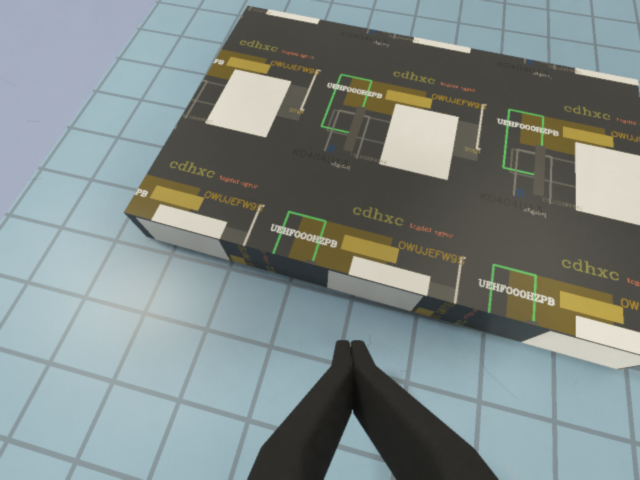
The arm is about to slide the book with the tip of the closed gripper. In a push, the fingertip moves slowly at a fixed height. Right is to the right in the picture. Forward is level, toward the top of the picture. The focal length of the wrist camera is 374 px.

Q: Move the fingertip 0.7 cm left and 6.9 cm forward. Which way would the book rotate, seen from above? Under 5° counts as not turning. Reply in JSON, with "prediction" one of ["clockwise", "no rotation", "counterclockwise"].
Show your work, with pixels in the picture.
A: The push goes from (349, 364) to (328, 194).
In the picture, it goes mostly up.
The center of mass is at (400, 155). Projected to the push's height, it's at (403, 145).
The push's line passes left of the center of mass.
Pushing up, left of the center of mass, turns it clockwise.
Answer: {"prediction": "clockwise"}
